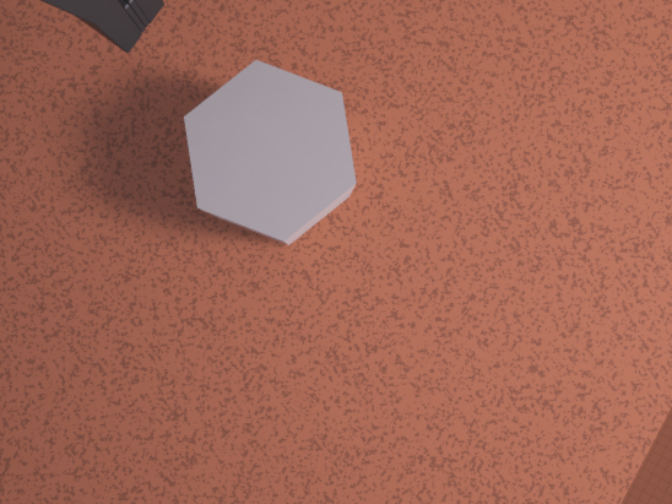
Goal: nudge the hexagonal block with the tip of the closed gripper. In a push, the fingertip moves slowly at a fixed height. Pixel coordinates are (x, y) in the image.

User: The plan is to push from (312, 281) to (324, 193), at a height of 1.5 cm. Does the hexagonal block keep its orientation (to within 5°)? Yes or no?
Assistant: No
